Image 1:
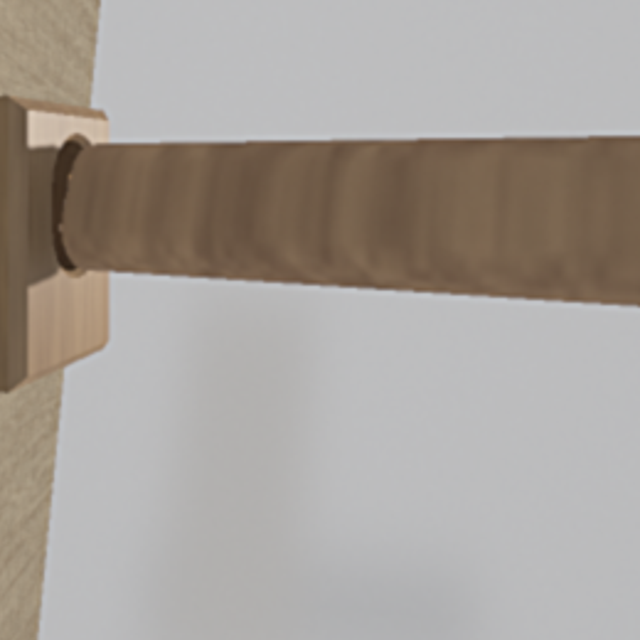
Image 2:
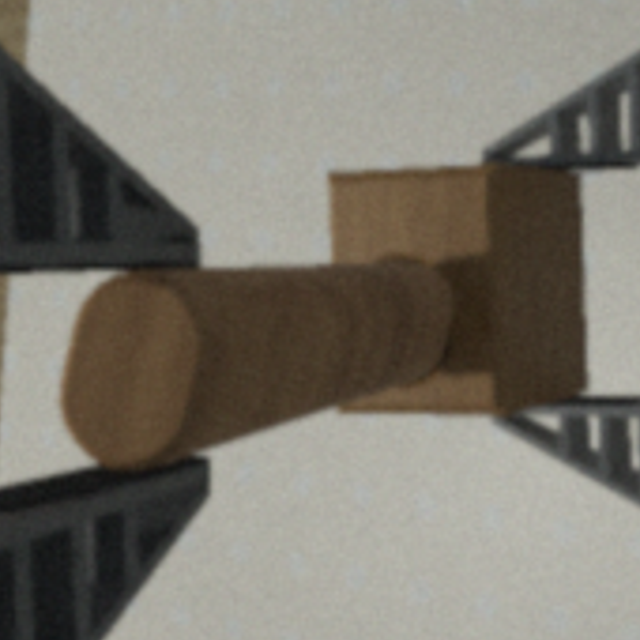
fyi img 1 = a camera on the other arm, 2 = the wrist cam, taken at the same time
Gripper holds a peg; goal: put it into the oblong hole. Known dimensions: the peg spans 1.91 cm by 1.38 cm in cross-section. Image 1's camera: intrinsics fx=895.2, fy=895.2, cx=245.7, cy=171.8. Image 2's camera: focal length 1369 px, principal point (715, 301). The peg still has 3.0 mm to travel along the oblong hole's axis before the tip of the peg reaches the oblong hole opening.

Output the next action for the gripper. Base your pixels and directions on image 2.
Tilt the peg's tail end 11.9 degrees farther from the camera, pivoting on its leading end. Twist it 16.2 degrees counterclockwise, as seen from its tail end. Move the peg 2.6 mm farther from the camera. Then guide it straight in.

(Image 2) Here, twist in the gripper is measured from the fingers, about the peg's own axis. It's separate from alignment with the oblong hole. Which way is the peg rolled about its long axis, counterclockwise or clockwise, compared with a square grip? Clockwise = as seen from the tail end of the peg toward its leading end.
Clockwise
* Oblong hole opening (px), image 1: (77, 205)
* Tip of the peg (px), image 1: (88, 206)
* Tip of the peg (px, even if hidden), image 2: (408, 321)
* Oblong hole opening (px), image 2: (403, 320)
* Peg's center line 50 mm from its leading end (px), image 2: (292, 342)
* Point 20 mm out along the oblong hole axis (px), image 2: (337, 328)
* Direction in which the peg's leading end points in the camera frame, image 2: [0.06, -0.04, 1.00]
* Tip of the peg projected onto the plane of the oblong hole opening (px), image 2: (418, 320)
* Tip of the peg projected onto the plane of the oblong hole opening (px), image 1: (70, 206)
